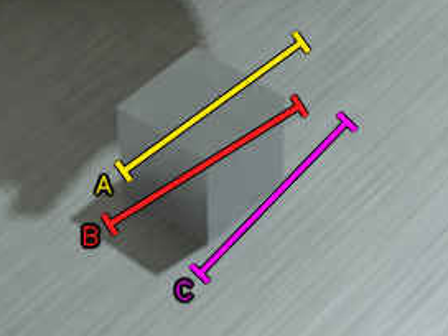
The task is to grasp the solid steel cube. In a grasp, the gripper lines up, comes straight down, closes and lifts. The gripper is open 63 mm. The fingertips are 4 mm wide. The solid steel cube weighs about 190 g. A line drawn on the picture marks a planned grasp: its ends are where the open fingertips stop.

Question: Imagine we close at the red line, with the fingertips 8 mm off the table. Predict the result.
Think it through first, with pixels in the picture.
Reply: Open fingertips: [109, 224] and [299, 105]
Way in: clear.
The fingers overlap it by 21 mm from their tips.
Width at the pads: 29 mm
Once gripped, the pads press on it about 5° from head-on.
Weight: about 190 g
Center of mass: [201, 144], 1 mm horizontally from the middle of where it's gripped
The pads can hold that.
Answer: It's held firmly, and lifts cleanly.
